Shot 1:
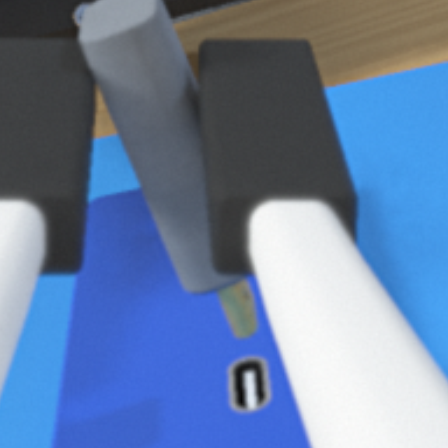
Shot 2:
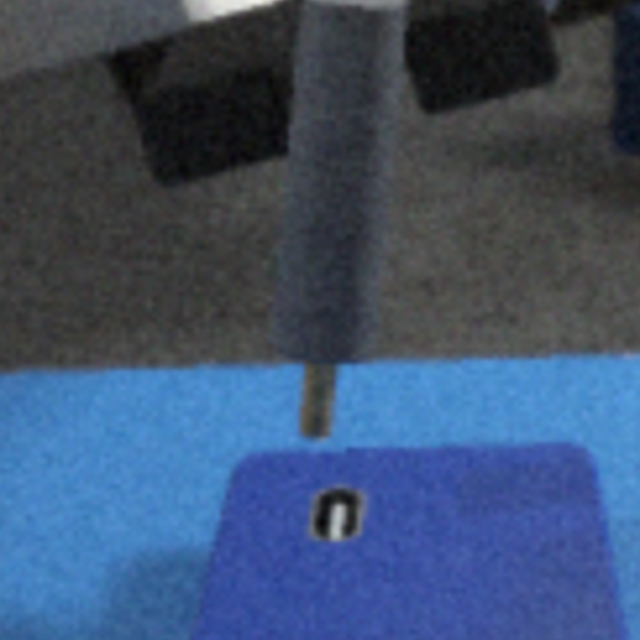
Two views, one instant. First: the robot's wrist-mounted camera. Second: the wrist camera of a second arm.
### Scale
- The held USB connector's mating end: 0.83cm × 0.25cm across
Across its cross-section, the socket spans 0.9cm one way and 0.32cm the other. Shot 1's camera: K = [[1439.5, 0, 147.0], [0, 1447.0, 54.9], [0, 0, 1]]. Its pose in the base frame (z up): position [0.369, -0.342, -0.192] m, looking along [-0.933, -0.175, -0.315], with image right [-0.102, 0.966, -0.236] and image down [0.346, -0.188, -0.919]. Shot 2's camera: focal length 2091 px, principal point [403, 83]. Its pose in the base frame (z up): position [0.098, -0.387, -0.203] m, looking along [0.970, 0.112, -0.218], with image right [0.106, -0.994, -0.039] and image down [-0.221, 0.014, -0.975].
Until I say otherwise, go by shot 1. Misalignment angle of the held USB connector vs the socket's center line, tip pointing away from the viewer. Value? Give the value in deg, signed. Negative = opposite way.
-1

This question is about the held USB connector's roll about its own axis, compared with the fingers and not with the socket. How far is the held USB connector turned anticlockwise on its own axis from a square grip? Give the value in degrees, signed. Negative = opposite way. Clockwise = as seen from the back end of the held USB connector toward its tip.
0

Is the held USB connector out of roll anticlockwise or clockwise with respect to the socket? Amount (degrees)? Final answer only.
1° anticlockwise

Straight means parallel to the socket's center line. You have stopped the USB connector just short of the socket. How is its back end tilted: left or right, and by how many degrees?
Left, 8°

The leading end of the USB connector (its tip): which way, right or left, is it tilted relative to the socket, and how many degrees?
Right, 8°
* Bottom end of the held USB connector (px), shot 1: [245, 317]
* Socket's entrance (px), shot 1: [248, 383]
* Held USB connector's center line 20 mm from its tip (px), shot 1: [171, 141]
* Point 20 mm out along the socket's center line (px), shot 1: [204, 206]
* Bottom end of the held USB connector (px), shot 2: [316, 419]
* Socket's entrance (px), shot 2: [336, 514]
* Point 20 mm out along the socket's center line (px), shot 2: [324, 265]
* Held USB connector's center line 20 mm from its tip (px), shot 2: [339, 168]
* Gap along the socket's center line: 7.6 mm
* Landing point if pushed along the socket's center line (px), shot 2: [320, 512]
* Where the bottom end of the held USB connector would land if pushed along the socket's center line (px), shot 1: [261, 383]

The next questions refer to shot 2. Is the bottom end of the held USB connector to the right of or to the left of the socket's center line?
Left

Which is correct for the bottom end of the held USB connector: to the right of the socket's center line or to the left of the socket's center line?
Left
